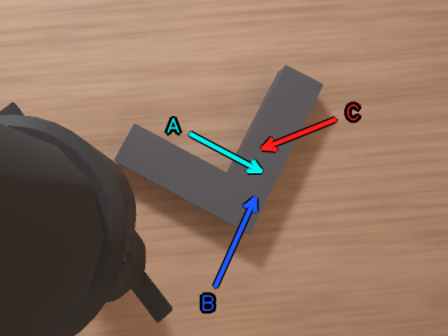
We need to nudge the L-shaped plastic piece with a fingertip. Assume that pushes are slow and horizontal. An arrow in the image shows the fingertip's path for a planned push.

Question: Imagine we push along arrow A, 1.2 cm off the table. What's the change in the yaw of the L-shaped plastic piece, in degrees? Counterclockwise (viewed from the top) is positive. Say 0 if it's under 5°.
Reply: 0
